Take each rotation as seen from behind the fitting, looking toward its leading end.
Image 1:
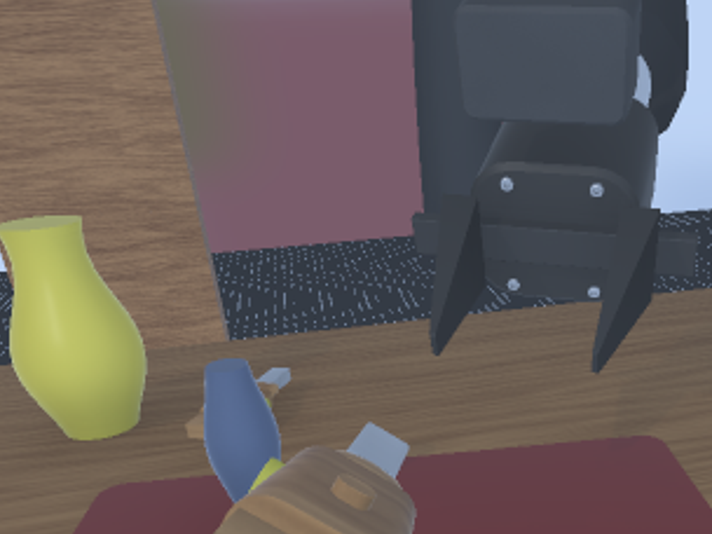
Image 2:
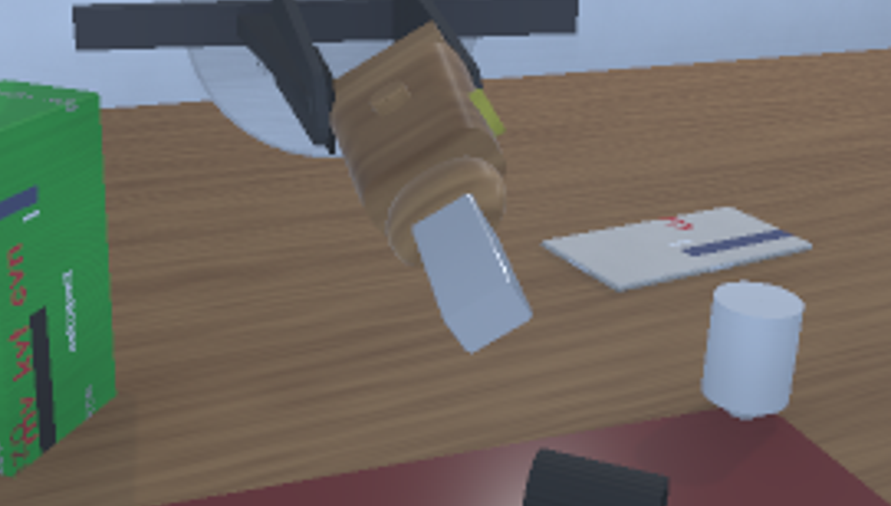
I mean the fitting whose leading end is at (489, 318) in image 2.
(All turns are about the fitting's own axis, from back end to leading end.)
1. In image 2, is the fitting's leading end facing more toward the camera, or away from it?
toward
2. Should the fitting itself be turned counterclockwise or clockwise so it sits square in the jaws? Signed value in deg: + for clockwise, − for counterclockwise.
-32
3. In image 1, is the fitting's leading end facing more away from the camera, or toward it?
away
